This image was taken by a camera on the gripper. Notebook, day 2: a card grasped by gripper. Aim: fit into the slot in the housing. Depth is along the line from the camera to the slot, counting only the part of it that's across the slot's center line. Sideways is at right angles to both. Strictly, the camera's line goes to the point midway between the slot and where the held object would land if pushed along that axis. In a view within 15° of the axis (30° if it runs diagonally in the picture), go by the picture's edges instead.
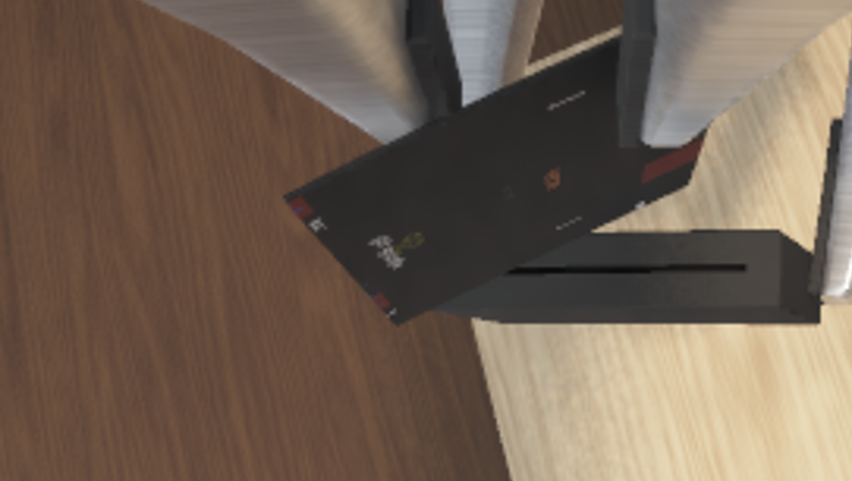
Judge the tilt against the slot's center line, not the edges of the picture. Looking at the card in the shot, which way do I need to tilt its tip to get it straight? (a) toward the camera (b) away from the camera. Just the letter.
a

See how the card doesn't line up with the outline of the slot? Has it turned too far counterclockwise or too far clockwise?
counterclockwise

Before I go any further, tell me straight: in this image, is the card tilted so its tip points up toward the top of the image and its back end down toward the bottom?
No

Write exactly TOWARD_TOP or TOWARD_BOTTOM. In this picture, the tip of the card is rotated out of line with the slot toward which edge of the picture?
TOWARD_BOTTOM

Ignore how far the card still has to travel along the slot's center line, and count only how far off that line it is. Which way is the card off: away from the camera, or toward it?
away

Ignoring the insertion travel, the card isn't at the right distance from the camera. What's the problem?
It's too far from the camera.

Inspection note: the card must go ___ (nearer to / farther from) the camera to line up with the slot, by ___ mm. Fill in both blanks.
Nearer to, 5.5 mm

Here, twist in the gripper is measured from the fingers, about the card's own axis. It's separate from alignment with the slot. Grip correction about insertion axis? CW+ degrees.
+25.1°

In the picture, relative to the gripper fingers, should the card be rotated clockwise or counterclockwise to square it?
It should be rotated clockwise.

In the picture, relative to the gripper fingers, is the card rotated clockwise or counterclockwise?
It's rotated counterclockwise.
